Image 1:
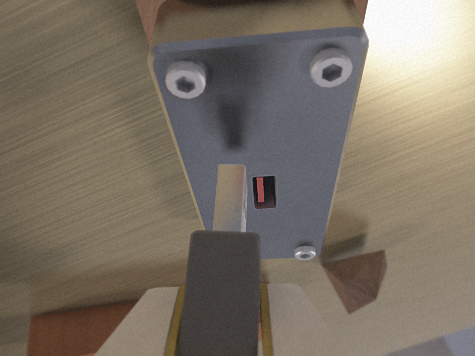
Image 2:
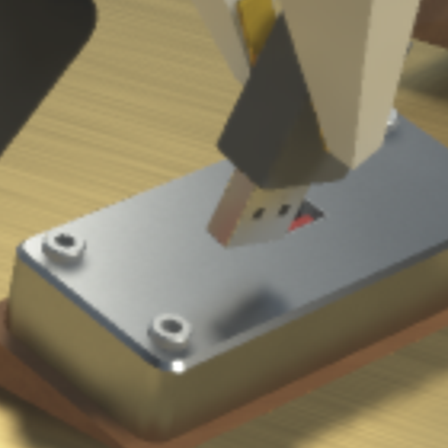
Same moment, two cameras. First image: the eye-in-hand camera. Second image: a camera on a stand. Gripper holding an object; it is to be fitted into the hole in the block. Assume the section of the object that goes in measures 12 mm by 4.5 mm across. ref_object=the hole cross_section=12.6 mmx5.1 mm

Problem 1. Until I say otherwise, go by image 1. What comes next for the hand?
Swing the object's back end 5° right and 13° towards the camera, pivoting on its tip. Roll it 2° counterclockwise, as seen from its back end. Move the object 6 mm right and 15 mm away from the camera. Then push it straight in.
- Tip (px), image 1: (234, 178)
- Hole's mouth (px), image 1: (264, 193)
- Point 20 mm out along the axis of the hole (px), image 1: (271, 280)
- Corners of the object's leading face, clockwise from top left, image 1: (218, 163), (245, 164), (247, 190), (224, 189)
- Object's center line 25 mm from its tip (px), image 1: (224, 328)
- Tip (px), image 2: (243, 235)
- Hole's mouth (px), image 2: (283, 219)
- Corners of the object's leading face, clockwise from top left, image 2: (203, 229), (262, 221), (283, 241), (224, 249)
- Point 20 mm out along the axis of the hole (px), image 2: (311, 103)
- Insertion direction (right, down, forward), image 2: [-0.16, 0.80, 0.58]
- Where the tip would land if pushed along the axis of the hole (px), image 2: (235, 272)
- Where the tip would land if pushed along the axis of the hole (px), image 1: (233, 150)
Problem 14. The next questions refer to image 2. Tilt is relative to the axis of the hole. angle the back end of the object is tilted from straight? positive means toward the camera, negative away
-7°
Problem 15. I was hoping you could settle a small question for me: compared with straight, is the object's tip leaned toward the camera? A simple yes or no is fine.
Yes
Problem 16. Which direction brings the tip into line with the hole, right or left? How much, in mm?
Right, 5 mm
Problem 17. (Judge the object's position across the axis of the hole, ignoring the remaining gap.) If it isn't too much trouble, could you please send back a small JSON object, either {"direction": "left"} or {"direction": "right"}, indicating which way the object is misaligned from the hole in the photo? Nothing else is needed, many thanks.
{"direction": "left"}
